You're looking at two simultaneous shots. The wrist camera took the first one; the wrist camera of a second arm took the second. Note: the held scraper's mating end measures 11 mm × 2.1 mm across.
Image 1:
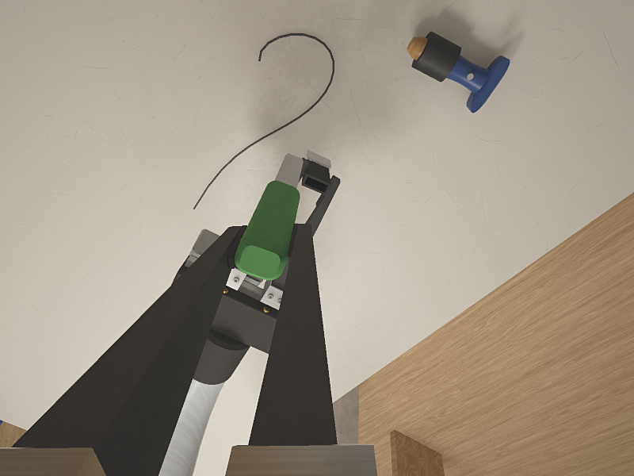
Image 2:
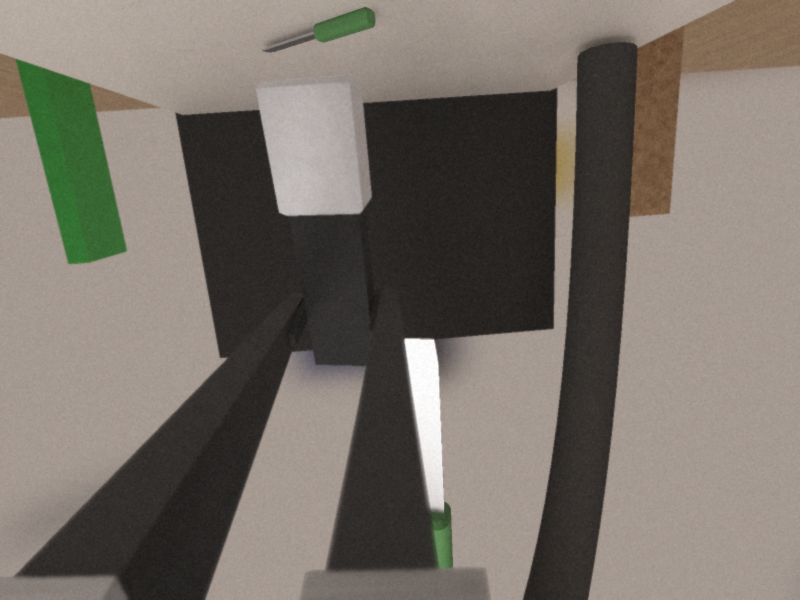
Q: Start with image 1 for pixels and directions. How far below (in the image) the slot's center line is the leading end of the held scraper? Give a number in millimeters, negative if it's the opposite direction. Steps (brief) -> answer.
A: Tip at (295, 156), slot at (316, 184)
Gap along the axis ≈ 0.4 mm
Pushed straight in, it lands at (295, 156)
Its miss has a component of 28.2 px up in the image
Scale that way ≈ 1.61 px/mm
Offset = 28.2 / 1.61 = 17.5 mm
Final answer: -17.5

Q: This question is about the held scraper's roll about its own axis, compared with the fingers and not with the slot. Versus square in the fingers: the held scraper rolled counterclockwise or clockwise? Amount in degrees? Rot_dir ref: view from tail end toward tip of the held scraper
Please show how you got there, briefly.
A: Across its tip, its midline runs from (287, 153) to (302, 159)
Square in the fingers, that would run from (287, 156) to (302, 156)
So it's rolled about 25° clockwise
Final answer: 25 deg clockwise

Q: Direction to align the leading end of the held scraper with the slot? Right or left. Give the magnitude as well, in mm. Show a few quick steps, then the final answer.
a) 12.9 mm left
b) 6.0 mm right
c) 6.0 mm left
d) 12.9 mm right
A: Tip at (295, 156), slot at (316, 184)
Gap along the axis ≈ 0.4 mm
Pushed straight in, it lands at (295, 156)
Its miss has a component of 20.9 px left
Scale that way ≈ 1.62 px/mm
Offset = 20.9 / 1.62 = 12.9 mm
Final answer: d

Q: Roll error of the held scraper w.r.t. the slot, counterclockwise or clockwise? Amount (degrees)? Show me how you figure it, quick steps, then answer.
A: Across its tip, its midline runs from (287, 153) to (302, 159)
Matched to the slot, that would run from (288, 153) to (301, 159)
So it's rolled about 2° counterclockwise
Final answer: 2 deg counterclockwise

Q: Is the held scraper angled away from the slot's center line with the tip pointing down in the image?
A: No

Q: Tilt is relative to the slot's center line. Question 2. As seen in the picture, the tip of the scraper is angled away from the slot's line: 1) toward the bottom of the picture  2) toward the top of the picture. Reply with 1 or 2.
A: 2

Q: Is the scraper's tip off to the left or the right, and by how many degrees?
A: The right, 2°

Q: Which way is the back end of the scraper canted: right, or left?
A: It's canted left.
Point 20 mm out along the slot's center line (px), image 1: (316, 194)
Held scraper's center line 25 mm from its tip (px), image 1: (291, 167)
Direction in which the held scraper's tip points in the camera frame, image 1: [0.03, -0.44, 0.90]
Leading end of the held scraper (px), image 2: (418, 338)
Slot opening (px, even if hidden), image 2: (348, 357)
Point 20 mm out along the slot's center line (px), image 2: (356, 412)
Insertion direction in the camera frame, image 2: [-0.07, -0.89, -0.45]
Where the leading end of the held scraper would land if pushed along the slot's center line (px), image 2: (418, 337)

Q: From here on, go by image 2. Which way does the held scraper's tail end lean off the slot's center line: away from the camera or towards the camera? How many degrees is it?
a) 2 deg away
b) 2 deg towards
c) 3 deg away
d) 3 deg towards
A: d

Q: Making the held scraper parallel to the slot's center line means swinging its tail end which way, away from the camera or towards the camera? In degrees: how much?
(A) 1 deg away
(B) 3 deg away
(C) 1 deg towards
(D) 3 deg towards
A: B

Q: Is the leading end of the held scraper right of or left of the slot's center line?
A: Right

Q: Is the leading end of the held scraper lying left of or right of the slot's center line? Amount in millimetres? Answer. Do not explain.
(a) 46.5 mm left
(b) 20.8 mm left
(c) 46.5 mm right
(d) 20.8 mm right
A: d
